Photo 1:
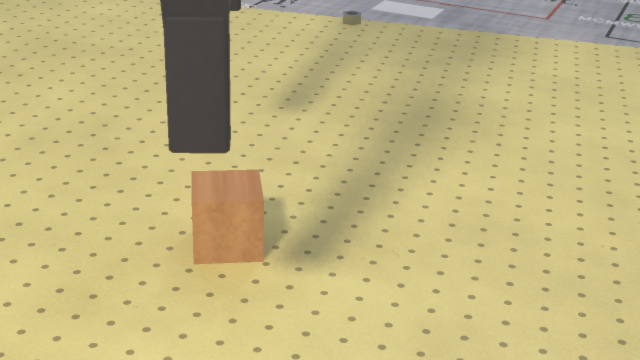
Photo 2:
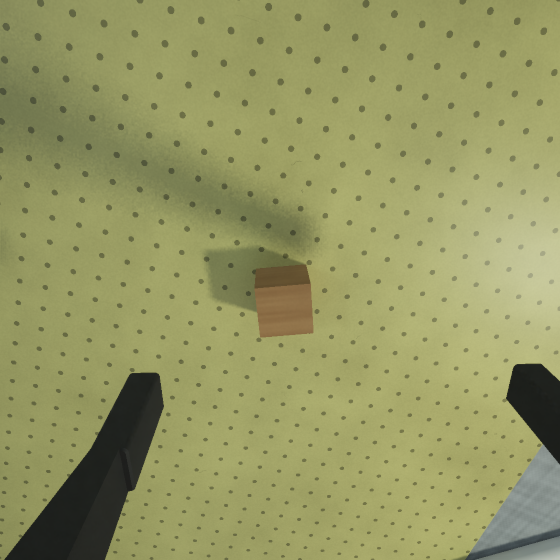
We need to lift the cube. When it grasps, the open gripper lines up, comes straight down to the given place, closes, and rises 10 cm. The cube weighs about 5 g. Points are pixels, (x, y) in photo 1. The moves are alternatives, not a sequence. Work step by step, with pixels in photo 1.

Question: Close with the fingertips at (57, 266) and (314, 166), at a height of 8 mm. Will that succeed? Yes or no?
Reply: Way in: clear.
The fingers overlap it by 12 mm from their tips.
They meet a corner or a slope.
That's too steep for friction to hold.
Answer: No

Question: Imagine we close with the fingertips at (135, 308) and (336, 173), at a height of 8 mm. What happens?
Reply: Way in: clear.
The fingers overlap it by 12 mm from their tips.
They meet a corner or a slope.
That's too steep for friction to hold.
Answer: It slips out as the fingers close.

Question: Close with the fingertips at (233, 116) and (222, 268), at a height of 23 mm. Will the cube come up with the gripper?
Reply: Way in: clear.
Between the pads: nothing. They close 3 mm short of it.
Answer: No
